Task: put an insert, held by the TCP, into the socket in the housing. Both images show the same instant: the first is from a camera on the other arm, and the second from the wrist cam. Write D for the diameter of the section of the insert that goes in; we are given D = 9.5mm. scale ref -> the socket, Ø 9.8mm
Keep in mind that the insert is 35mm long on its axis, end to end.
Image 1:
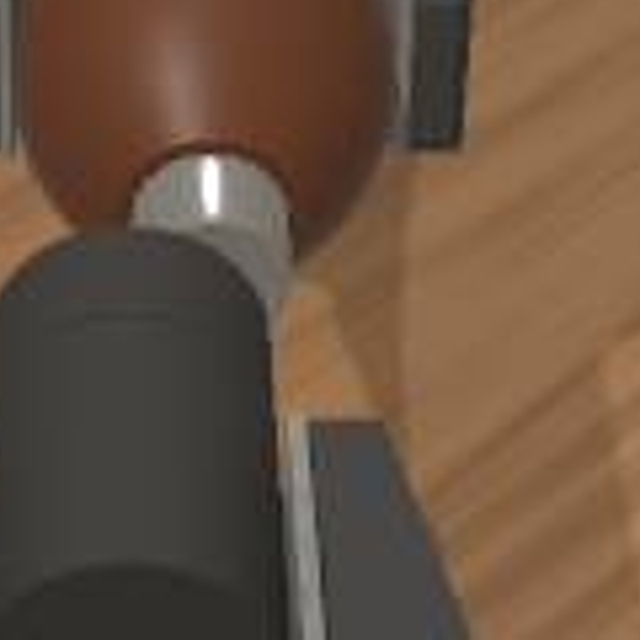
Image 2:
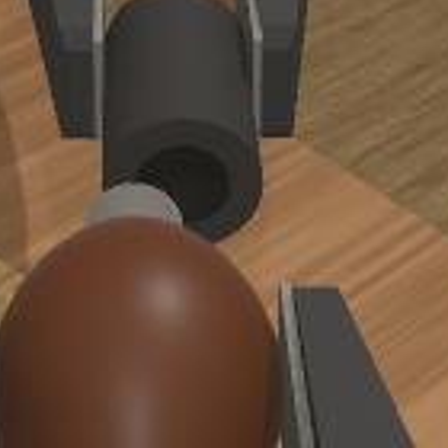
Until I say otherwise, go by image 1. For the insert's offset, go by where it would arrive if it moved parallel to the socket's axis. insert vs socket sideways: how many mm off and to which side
5 mm, right
